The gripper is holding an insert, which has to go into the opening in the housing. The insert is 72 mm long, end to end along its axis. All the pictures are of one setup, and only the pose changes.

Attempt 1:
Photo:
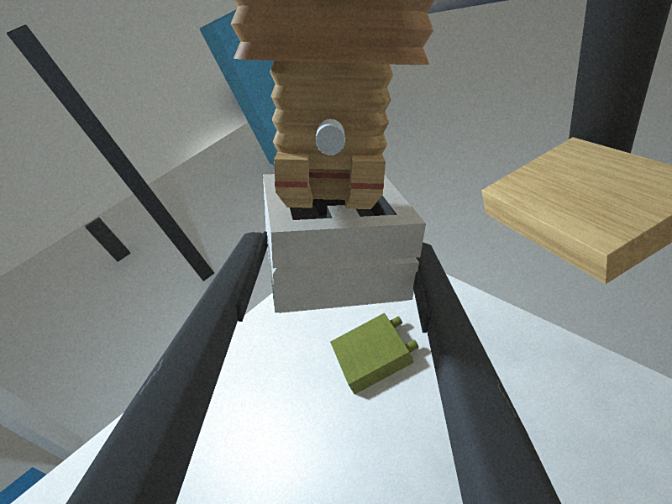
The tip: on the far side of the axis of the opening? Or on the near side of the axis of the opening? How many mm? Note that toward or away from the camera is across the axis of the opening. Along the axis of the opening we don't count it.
7.0 mm to the near side
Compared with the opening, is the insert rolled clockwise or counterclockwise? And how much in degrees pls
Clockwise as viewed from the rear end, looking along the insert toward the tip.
11 degrees clockwise
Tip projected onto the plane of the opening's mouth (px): (328, 206)
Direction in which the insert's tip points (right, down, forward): [-0.03, 0.88, 0.47]

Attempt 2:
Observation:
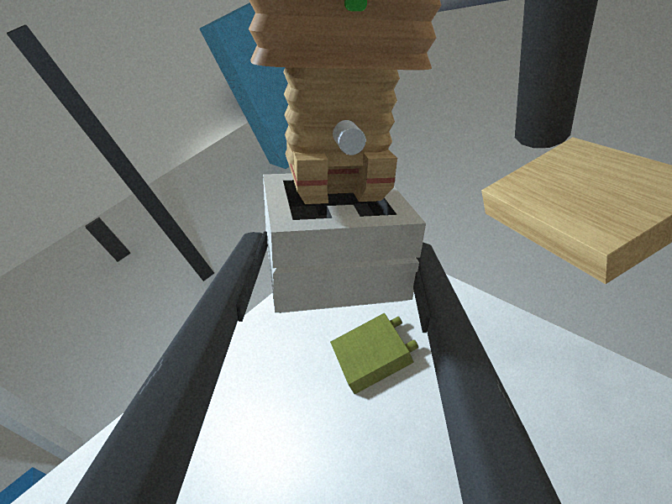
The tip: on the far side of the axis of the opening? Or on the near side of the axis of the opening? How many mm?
0.0 mm
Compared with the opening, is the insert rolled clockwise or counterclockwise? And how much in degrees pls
0 degrees
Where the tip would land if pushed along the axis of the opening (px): (335, 196)
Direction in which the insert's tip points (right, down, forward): [-0.04, 0.86, 0.51]

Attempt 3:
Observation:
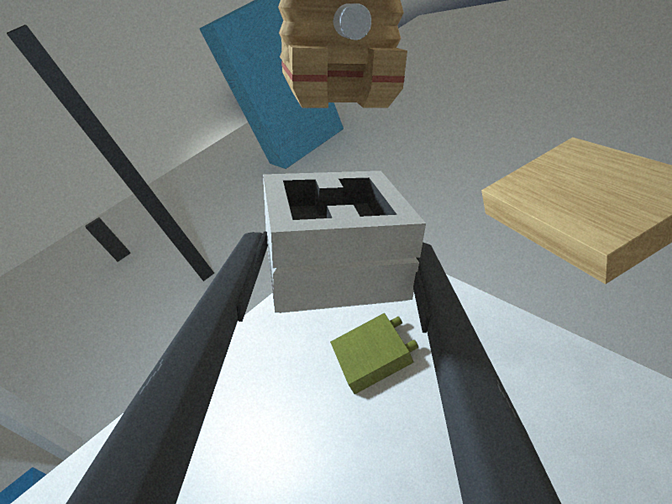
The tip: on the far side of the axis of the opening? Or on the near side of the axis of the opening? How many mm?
0.2 mm to the near side
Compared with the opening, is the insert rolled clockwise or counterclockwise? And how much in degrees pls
0 degrees
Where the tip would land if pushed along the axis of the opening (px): (333, 196)
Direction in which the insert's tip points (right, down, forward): [-0.04, 0.86, 0.52]

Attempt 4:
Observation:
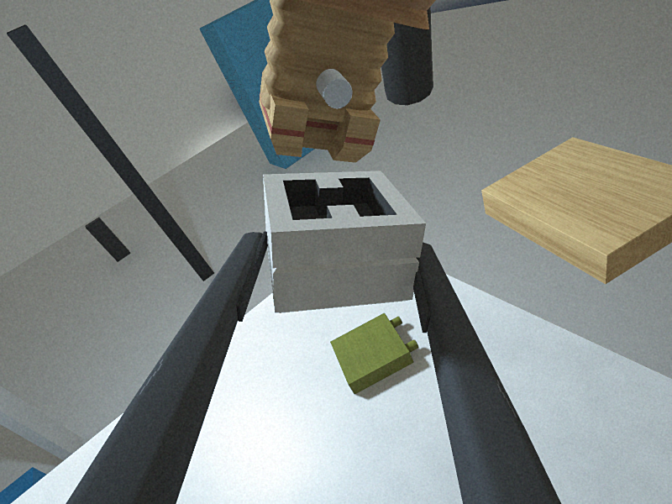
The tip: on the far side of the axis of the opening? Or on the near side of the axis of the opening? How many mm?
0.0 mm
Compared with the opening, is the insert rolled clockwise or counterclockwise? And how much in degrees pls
4 degrees counterclockwise
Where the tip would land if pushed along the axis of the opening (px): (308, 195)
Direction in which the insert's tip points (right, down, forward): [-0.22, 0.79, 0.57]

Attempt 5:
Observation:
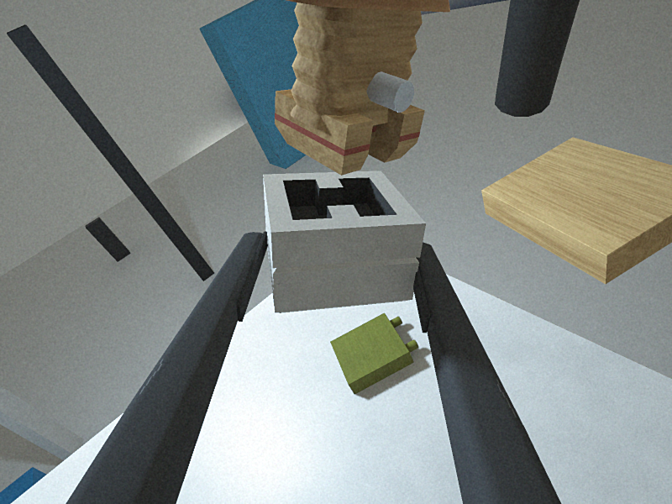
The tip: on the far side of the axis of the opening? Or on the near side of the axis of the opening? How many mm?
6.4 mm to the near side
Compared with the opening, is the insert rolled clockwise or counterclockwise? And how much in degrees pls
30 degrees counterclockwise
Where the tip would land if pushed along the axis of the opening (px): (341, 206)
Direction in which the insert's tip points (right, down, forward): [-0.11, 0.80, 0.59]

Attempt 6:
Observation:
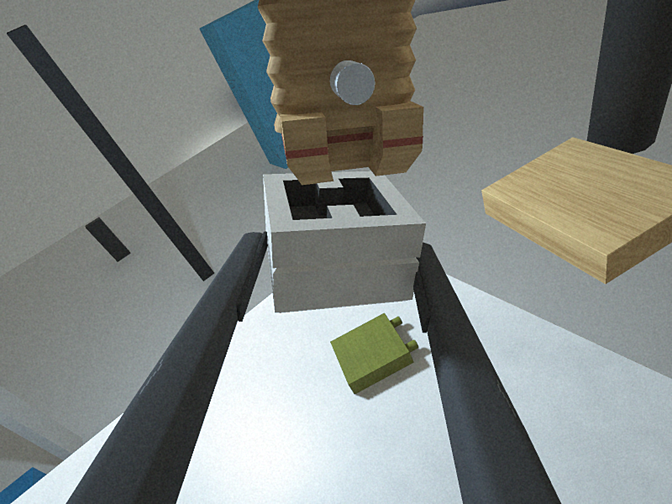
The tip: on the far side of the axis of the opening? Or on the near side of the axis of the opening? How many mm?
21.4 mm to the near side
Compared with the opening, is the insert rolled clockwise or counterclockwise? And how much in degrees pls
2 degrees clockwise
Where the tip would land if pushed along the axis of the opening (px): (341, 235)
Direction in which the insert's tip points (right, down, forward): [0.07, 0.87, 0.49]

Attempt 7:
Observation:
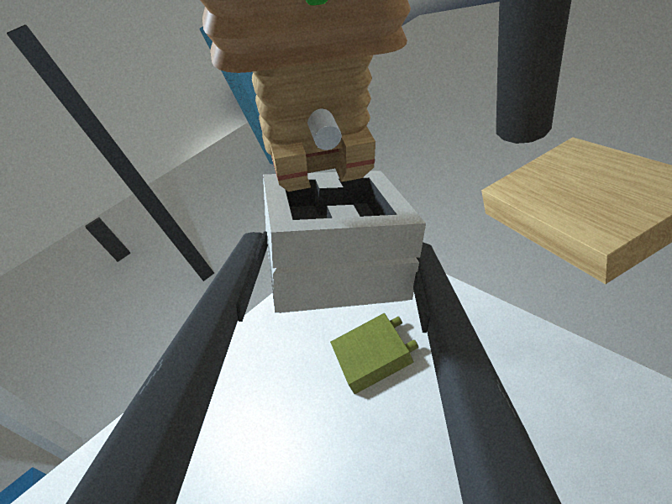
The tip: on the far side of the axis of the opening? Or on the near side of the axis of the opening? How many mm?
3.3 mm to the far side
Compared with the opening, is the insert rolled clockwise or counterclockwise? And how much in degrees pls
3 degrees counterclockwise
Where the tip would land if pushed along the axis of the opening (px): (317, 190)
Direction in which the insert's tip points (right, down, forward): [0.02, 0.66, 0.75]

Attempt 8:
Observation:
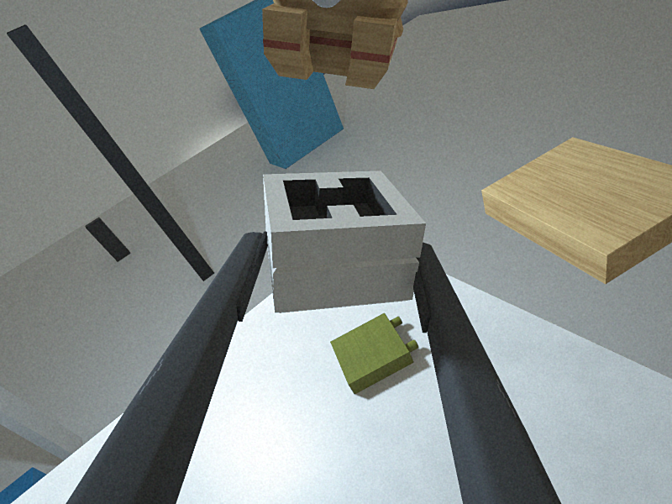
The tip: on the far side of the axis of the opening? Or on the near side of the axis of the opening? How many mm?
6.3 mm to the near side
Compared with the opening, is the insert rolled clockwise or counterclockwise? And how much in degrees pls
22 degrees clockwise
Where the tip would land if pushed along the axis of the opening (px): (329, 205)
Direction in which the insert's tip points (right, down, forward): [-0.07, 0.76, 0.64]
